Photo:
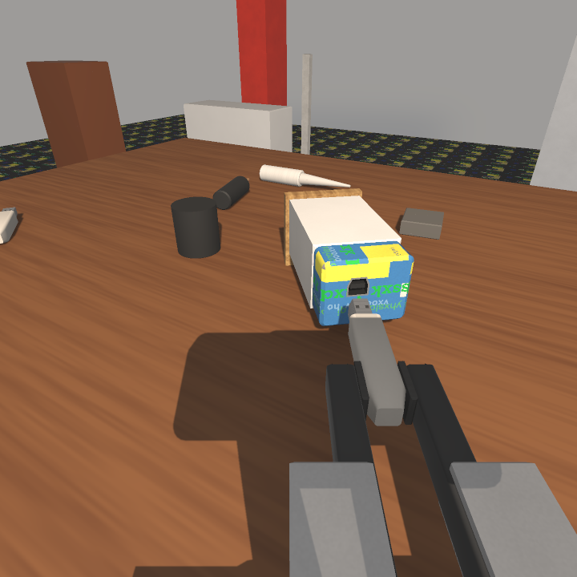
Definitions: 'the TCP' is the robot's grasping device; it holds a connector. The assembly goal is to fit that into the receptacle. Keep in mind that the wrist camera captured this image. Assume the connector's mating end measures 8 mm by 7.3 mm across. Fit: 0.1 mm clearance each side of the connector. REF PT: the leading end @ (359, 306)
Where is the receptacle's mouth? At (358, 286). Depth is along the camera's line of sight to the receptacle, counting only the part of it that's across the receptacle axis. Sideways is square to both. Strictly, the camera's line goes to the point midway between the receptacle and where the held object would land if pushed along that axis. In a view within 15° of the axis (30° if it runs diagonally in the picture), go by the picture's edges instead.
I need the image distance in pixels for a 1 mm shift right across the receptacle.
2.4

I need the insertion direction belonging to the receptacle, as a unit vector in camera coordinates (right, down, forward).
[-0.16, -0.51, 0.84]

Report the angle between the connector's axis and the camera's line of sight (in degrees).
35°

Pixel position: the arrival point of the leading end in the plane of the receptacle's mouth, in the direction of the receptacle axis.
(348, 287)

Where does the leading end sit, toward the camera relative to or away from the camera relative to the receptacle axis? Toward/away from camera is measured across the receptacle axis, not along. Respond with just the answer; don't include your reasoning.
Toward

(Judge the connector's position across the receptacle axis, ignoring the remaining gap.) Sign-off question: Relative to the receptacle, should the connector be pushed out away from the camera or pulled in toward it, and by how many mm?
Out away from the camera, 2.5 mm

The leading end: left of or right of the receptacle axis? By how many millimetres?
Left, 3.6 mm

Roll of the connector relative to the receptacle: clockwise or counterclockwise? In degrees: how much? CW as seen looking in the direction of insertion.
0°

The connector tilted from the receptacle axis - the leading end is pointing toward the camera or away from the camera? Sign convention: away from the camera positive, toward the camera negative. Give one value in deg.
5

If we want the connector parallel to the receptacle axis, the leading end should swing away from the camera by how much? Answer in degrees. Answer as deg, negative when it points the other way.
-5

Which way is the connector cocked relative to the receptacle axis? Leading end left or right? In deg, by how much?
Right, 8°

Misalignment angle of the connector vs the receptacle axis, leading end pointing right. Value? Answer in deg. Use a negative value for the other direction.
8
